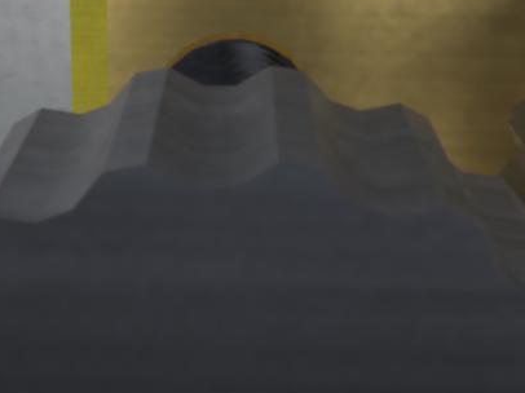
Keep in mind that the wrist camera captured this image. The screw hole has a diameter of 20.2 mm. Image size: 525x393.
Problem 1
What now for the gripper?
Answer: It's lined up and straight, so slide it straight in.

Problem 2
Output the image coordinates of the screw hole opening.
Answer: x=234, y=114

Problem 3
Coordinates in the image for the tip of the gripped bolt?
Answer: x=234, y=114

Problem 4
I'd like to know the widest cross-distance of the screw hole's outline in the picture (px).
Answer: 167 px

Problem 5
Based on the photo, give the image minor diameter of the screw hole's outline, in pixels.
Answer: 157 px

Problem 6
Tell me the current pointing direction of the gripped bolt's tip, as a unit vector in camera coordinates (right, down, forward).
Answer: [0.01, -0.36, 0.93]

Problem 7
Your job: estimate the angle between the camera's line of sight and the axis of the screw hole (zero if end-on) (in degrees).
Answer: 19°

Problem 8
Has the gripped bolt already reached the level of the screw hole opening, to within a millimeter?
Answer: yes

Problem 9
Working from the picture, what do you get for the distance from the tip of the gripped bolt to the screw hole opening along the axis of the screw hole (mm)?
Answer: 0 mm

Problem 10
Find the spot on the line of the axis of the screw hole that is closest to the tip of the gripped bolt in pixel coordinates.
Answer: x=234, y=114

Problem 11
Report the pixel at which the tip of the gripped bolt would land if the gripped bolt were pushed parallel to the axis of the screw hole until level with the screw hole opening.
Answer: x=234, y=114

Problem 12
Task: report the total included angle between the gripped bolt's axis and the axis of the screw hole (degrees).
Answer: 0°
